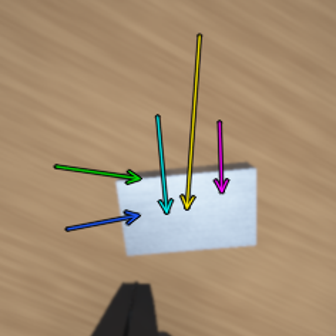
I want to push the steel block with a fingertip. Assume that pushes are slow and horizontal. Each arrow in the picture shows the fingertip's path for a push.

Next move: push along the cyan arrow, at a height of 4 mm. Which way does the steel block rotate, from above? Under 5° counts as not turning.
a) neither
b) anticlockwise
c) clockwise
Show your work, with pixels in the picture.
The push goes from [157, 116] to [166, 212].
In the picture, it goes mostly down.
The center of mass is at [187, 208].
The push's line passes left of the center of mass.
Pushing down, left of the center of mass, turns it counterclockwise.
Answer: b
